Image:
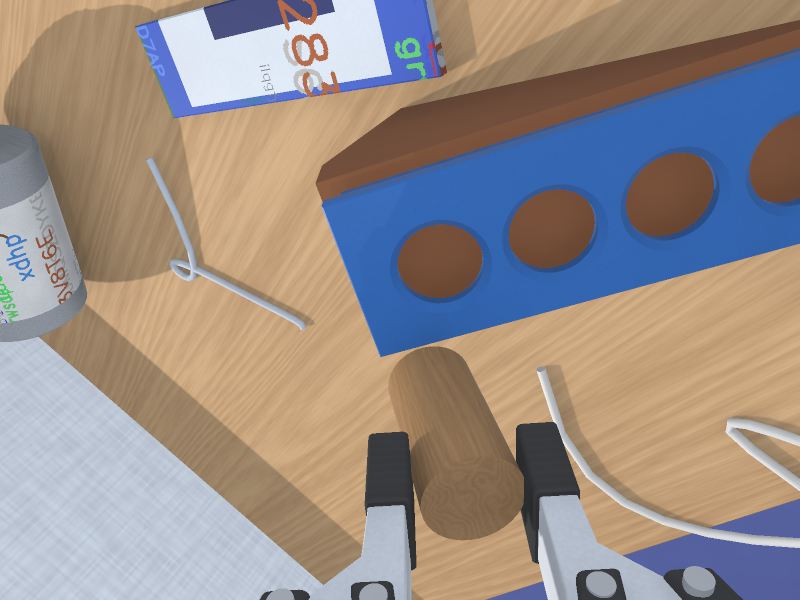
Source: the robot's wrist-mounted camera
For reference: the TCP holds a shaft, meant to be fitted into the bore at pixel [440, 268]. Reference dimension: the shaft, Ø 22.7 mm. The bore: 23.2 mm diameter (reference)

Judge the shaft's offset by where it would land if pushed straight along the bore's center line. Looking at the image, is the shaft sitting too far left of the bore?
Yes

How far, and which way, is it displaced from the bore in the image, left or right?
6 mm left

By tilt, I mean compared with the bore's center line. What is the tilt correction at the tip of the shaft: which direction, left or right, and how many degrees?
Right, 9°

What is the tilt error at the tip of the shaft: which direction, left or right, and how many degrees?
Left, 9°

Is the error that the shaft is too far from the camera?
Yes

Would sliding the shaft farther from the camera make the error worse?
Yes
